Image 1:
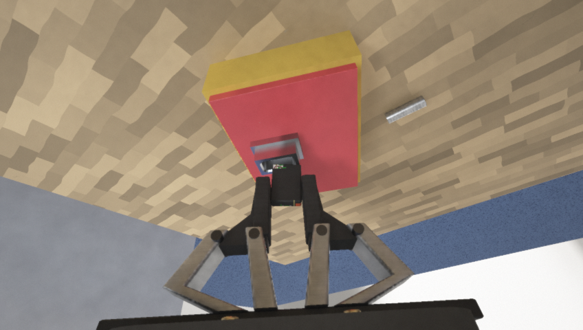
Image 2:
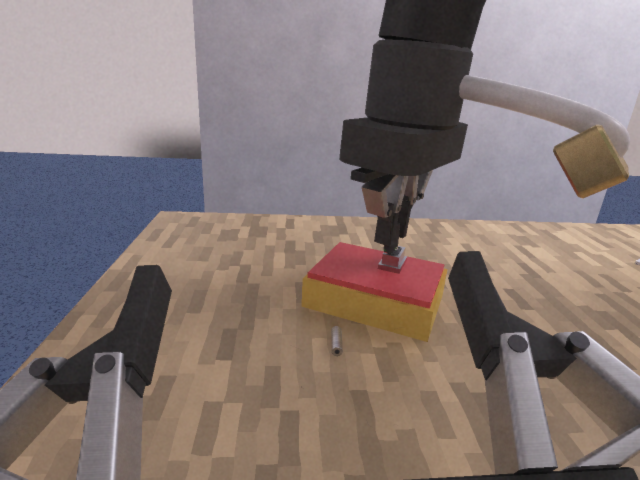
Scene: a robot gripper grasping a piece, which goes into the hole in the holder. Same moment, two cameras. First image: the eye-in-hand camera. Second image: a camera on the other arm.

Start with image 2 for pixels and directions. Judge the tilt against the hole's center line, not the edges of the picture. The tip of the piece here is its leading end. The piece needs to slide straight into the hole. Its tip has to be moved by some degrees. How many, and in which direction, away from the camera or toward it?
5 degrees, away from the camera.

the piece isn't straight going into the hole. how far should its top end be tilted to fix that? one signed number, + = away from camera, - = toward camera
-5°

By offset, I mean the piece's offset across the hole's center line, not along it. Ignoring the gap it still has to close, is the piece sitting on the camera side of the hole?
Yes

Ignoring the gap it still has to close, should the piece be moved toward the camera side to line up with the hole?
No

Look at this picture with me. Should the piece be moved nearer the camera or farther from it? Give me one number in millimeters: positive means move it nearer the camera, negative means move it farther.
-3.8 mm

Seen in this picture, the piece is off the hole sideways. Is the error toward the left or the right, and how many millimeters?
Toward the left, 2.9 mm

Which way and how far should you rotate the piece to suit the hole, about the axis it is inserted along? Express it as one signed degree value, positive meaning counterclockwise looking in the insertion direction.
+12°
